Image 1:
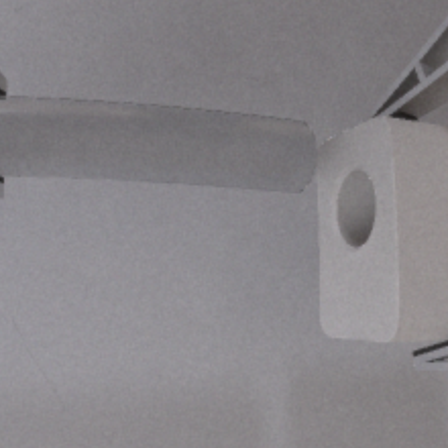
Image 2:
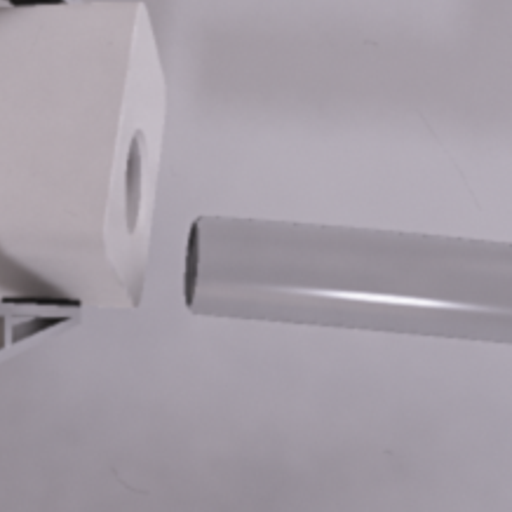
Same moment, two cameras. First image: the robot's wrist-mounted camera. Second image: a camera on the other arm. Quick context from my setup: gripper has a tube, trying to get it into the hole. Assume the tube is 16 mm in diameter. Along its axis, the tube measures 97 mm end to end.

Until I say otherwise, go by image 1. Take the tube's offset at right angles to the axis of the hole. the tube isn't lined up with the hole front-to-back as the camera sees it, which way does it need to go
forward, toward the camera
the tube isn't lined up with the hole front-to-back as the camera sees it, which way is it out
back, away from the camera
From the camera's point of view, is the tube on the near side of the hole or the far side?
The far side.
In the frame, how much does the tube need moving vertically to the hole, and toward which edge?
9.9 mm, toward the bottom edge
